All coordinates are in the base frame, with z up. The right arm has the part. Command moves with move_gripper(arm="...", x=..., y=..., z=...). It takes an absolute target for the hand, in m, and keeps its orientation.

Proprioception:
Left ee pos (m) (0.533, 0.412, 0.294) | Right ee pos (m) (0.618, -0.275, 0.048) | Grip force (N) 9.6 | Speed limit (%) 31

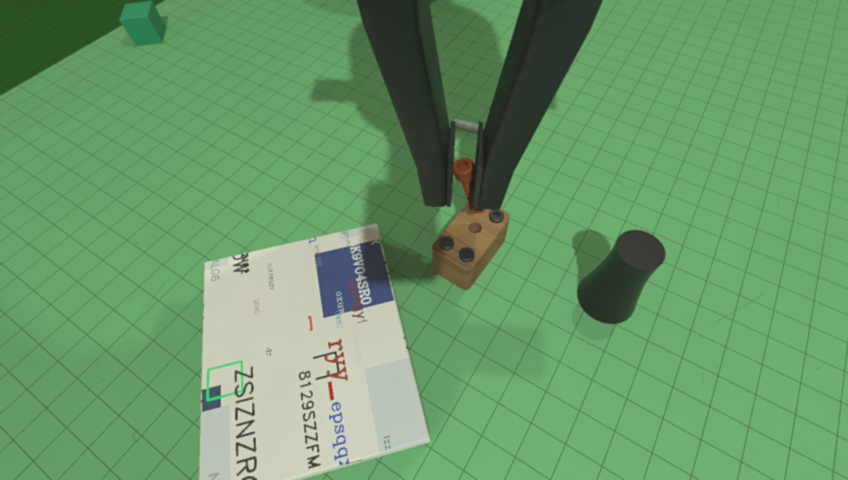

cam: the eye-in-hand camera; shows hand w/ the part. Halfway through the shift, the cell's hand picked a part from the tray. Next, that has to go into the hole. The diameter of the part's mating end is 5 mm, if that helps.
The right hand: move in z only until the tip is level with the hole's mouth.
move_gripper(arm="right", x=0.618, y=-0.275, z=0.035)
